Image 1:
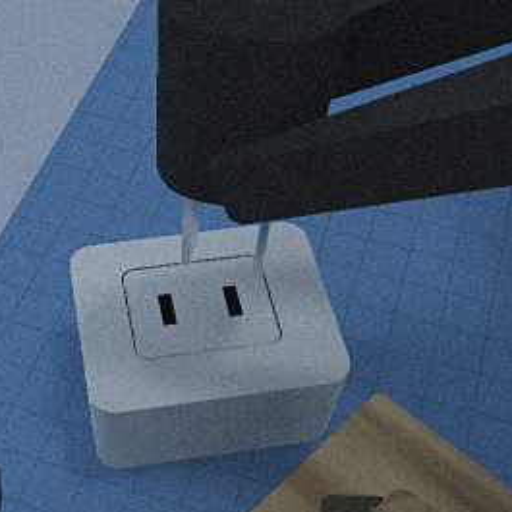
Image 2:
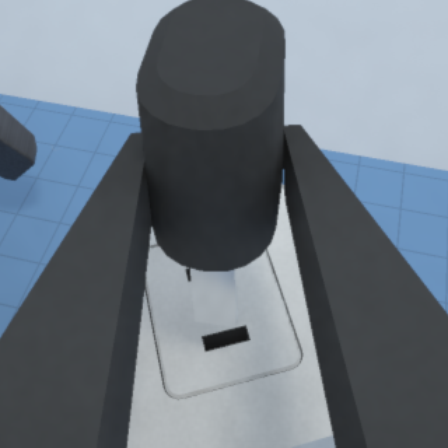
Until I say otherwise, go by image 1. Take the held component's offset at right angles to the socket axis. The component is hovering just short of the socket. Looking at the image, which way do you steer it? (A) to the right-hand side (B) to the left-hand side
B
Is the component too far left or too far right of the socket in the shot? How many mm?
Right, 3.5 mm
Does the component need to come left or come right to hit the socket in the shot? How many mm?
Left, 3.5 mm
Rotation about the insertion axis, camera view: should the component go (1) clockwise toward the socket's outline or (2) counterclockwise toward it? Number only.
2
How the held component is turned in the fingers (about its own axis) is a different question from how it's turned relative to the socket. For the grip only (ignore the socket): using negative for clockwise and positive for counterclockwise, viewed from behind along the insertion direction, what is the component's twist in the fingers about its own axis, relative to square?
-12°
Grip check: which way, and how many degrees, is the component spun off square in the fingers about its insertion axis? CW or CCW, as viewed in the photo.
CW 12°
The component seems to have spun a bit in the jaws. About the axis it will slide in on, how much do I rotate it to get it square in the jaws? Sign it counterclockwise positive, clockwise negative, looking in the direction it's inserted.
12°
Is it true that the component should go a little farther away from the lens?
No
